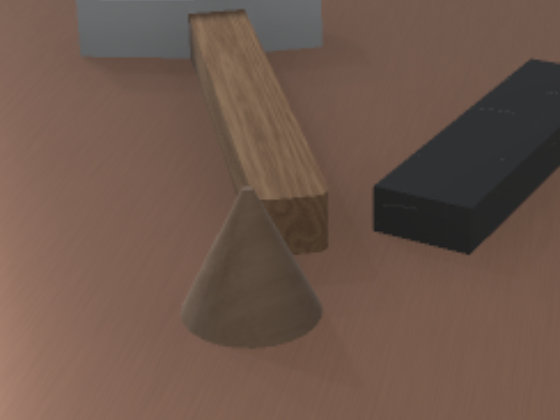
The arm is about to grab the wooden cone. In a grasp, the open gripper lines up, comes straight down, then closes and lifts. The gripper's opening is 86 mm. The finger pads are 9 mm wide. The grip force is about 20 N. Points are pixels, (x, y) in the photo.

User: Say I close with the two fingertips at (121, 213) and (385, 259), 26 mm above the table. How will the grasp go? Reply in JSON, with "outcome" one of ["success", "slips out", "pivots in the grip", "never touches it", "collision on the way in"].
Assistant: {"outcome": "success"}
